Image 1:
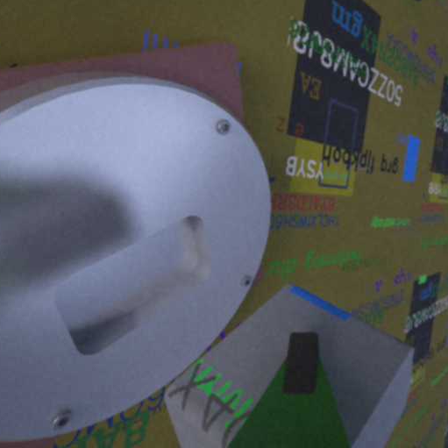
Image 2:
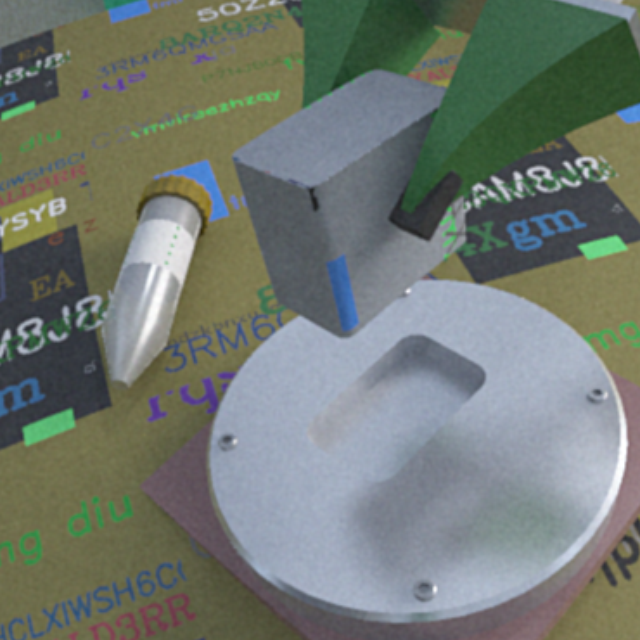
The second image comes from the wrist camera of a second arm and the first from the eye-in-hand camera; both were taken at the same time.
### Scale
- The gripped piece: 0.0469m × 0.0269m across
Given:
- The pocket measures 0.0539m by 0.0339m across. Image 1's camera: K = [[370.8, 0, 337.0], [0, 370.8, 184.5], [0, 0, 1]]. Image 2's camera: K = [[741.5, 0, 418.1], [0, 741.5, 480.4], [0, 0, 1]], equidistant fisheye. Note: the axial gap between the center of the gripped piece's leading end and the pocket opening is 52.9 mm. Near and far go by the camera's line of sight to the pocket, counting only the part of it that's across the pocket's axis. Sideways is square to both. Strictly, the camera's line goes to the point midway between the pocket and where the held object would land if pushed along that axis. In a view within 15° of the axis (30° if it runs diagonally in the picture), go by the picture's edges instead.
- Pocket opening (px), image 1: [147, 280]
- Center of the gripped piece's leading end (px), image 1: [243, 358]
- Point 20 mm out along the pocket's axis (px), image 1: [179, 303]
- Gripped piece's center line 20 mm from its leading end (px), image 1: [294, 395]
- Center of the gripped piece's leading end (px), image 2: [372, 266]
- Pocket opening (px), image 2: [397, 402]
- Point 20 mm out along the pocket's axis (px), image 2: [389, 358]
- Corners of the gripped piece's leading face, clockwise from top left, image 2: [270, 299], [394, 204], [470, 237], [346, 342]
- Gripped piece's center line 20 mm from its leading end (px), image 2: [361, 203]
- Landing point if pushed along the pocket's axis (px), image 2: [395, 397]
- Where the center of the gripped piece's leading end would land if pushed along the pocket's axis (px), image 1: [145, 285]
